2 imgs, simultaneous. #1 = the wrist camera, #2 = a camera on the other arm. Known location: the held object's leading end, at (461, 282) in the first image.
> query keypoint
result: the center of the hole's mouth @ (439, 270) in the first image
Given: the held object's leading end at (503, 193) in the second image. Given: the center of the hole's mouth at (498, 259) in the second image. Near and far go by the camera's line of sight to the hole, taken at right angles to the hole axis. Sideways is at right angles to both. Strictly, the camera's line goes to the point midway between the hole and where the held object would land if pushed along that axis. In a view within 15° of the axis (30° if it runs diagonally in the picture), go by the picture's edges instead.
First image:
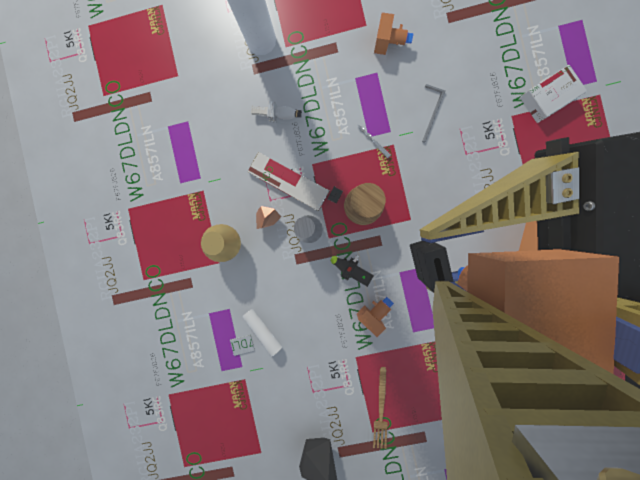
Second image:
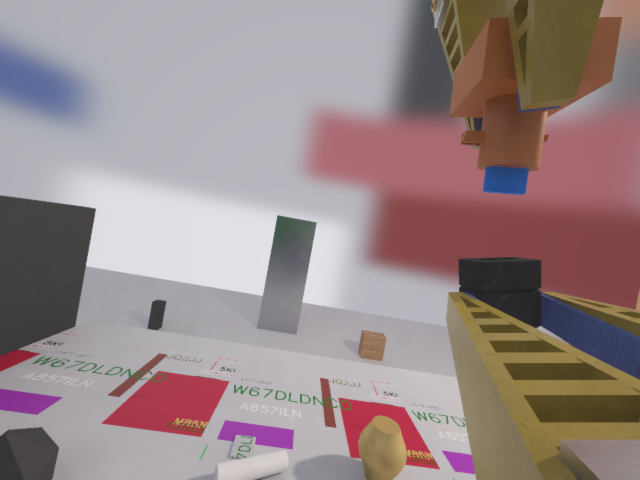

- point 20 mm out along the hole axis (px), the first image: (458, 283)
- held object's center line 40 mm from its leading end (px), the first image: (533, 313)
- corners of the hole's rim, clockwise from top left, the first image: (433, 259), (439, 257), (445, 281), (439, 283)
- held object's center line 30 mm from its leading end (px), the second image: (515, 106)
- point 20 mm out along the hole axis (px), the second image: (498, 203)
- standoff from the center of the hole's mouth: 23.5 mm
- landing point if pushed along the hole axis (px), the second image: (503, 258)
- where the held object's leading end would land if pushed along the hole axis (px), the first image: (438, 266)

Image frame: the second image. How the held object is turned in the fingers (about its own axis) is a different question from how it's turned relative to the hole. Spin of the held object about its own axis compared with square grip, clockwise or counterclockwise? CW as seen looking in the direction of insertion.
counterclockwise

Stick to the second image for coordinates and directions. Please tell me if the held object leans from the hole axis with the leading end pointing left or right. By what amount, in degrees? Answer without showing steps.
left, 6°

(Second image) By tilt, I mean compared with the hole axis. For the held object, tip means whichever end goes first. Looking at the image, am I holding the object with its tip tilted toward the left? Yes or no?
Yes

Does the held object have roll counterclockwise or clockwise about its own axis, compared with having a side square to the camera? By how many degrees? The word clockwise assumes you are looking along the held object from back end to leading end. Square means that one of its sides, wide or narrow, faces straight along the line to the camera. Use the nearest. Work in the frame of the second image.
counterclockwise, 25°

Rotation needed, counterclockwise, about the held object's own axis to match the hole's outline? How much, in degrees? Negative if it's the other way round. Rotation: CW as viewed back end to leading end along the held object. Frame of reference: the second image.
15

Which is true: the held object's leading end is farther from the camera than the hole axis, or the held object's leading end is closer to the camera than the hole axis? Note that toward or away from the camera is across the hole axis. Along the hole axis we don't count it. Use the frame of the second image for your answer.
farther

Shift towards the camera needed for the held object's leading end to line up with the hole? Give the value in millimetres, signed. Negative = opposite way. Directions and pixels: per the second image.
1.2

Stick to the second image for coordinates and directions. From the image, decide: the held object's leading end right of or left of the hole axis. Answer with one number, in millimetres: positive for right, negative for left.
1.6

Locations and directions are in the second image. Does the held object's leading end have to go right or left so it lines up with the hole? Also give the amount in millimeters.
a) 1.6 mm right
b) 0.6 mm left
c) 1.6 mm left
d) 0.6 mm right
c

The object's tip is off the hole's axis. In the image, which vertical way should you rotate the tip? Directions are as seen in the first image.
Up

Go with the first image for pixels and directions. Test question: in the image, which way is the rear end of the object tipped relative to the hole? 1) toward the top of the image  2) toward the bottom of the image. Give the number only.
1
